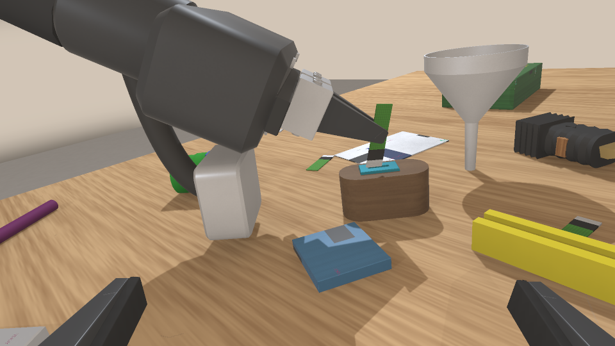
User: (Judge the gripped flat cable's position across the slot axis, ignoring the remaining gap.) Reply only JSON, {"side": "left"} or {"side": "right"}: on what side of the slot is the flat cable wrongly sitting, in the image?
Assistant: {"side": "left"}

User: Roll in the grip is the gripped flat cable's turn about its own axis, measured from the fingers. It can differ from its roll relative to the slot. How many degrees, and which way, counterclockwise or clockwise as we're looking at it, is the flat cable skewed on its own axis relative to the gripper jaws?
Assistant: 30 degrees counterclockwise

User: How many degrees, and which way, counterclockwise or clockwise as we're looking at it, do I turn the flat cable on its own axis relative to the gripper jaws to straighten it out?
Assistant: 30 degrees clockwise

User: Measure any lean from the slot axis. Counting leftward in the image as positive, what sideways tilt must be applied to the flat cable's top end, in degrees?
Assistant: 13°

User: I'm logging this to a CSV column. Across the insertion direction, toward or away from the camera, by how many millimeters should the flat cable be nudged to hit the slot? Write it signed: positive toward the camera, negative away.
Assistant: -9.9

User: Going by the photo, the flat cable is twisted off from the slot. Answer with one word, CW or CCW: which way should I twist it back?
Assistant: CW
